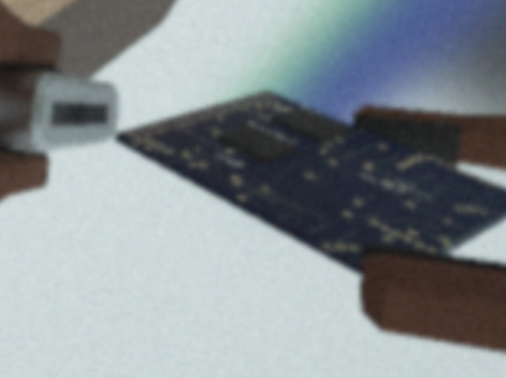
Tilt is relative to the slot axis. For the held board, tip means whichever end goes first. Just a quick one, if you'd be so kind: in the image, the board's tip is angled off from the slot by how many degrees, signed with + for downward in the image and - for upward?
-16°
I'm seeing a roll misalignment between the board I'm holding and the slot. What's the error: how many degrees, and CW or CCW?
19° CCW
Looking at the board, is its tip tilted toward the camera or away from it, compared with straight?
away
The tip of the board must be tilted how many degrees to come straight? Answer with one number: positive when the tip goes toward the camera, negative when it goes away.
+29°
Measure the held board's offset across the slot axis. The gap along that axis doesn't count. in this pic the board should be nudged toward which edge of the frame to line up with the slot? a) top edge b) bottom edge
b
